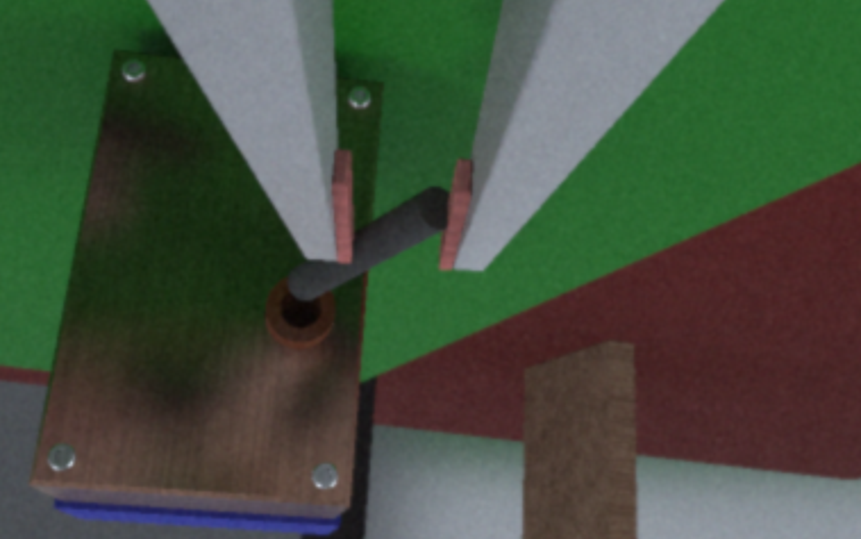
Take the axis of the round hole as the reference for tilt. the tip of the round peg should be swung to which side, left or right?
right
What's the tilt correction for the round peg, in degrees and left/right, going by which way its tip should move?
20° right
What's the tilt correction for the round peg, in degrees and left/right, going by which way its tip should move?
20° right
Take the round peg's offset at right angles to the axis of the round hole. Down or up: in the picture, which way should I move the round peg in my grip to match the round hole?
down
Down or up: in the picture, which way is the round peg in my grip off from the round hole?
up
